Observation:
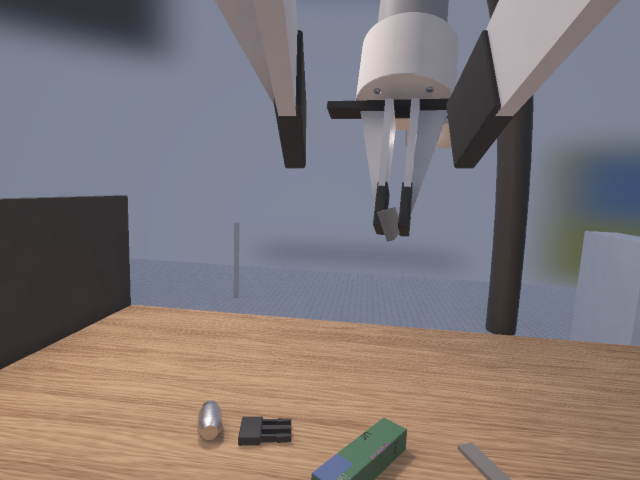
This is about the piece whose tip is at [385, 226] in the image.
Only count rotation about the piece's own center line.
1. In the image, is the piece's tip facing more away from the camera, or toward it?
toward
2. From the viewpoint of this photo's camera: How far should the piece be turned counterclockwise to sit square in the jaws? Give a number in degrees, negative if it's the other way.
-22
